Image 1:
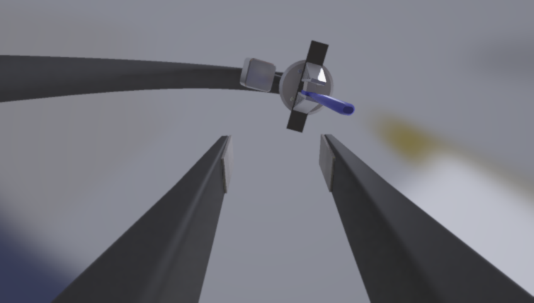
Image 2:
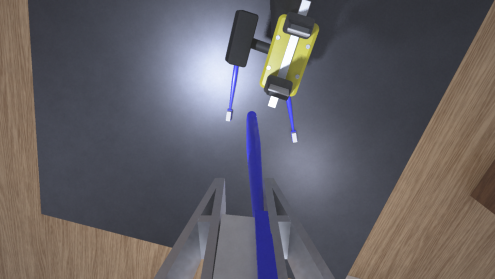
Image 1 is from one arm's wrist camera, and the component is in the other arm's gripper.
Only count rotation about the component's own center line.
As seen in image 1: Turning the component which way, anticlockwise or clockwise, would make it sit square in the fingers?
Clockwise
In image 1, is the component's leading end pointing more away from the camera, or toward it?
Toward
